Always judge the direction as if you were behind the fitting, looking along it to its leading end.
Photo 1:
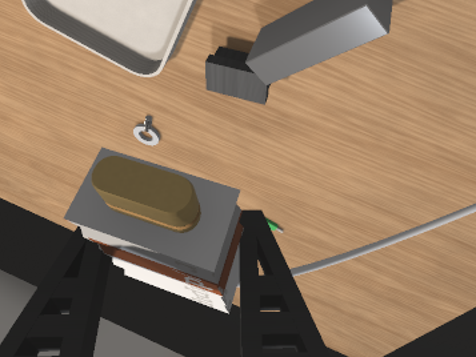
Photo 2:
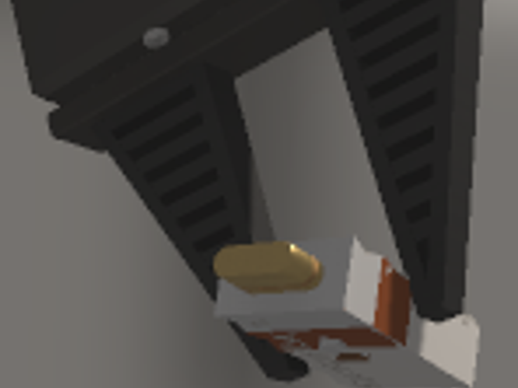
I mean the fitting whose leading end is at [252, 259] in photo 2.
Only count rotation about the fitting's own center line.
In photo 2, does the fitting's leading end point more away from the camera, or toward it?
Toward
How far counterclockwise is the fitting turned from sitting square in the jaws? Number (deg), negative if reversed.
+19
